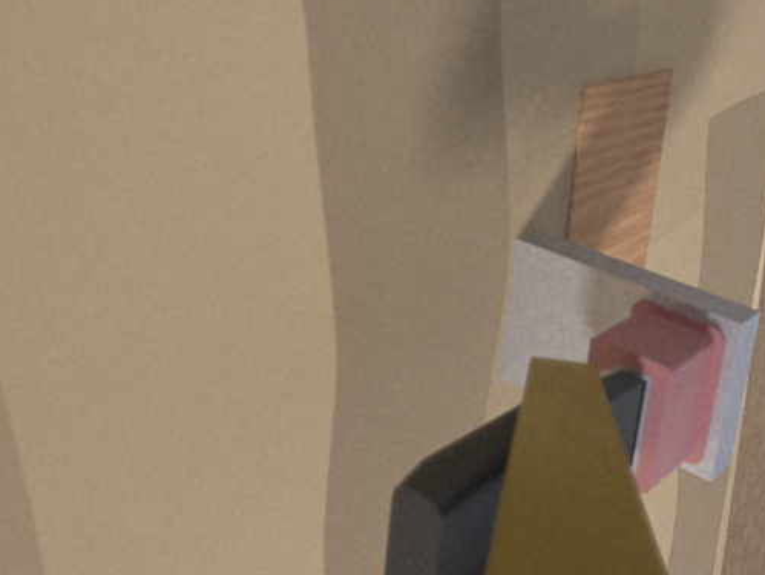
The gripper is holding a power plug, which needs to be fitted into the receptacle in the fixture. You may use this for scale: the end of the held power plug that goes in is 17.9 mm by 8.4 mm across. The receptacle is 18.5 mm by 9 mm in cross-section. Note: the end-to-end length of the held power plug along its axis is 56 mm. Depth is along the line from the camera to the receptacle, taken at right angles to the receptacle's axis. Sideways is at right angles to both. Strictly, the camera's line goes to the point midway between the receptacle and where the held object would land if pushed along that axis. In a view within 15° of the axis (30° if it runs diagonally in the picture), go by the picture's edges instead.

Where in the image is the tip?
(618, 413)
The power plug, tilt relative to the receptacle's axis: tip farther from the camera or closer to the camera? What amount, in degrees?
0°
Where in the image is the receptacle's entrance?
(619, 415)
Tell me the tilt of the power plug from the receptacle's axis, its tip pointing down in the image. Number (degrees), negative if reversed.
1
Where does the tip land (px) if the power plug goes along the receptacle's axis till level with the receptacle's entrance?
(621, 411)
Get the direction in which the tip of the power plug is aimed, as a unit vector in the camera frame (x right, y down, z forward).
[0.59, -0.13, 0.80]
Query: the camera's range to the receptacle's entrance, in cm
18.3 cm
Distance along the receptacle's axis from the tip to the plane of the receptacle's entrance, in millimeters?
1.1 mm
